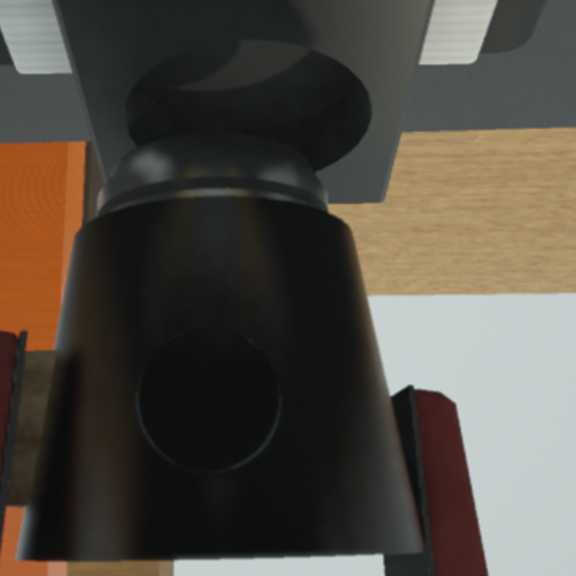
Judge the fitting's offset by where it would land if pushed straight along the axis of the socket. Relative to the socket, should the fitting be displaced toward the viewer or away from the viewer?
Toward the viewer
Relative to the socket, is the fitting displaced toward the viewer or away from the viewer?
Away from the viewer
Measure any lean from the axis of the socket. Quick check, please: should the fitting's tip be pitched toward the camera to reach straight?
No
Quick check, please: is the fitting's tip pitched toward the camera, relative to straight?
Yes
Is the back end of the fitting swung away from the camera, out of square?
Yes
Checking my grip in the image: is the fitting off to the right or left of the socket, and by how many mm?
Left, 4.5 mm
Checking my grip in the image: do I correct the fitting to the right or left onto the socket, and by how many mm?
Right, 4.5 mm
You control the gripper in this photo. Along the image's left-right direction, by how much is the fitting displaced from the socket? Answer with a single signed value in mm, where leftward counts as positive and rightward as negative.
+4.5 mm
